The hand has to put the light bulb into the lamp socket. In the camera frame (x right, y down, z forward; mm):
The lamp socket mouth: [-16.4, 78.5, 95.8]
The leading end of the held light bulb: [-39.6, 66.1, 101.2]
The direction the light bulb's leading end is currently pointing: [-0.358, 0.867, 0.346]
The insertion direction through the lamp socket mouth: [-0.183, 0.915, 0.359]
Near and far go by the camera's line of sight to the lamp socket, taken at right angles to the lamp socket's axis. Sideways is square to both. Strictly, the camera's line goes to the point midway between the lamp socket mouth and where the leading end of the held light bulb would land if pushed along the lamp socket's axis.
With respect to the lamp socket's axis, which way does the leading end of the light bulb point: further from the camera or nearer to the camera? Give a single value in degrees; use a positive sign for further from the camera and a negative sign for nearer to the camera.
1.7
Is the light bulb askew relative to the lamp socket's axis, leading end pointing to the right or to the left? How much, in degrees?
Left, 10.3°
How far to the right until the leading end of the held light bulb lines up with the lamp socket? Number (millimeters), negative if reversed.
23.1
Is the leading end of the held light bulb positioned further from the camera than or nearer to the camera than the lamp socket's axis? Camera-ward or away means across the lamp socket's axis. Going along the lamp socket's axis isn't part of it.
Further
